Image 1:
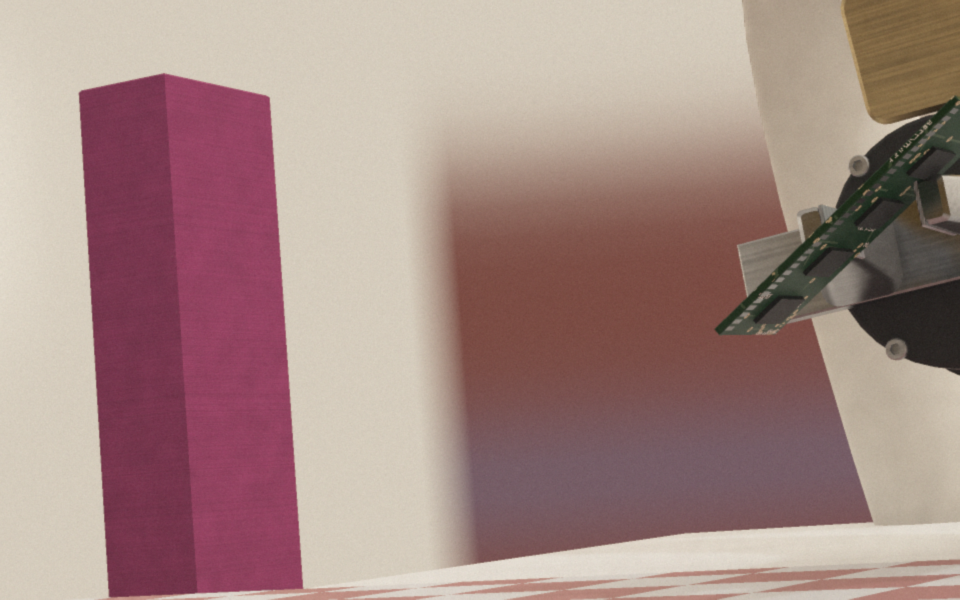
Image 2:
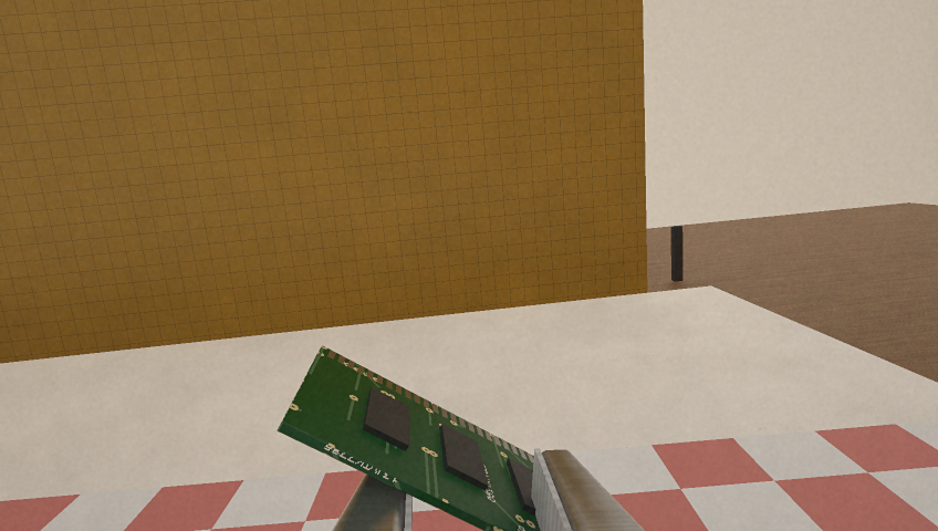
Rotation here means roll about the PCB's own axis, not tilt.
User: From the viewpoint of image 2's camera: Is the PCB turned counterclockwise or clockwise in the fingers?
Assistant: clockwise

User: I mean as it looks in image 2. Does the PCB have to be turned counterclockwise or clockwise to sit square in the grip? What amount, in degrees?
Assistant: counterclockwise, 29°
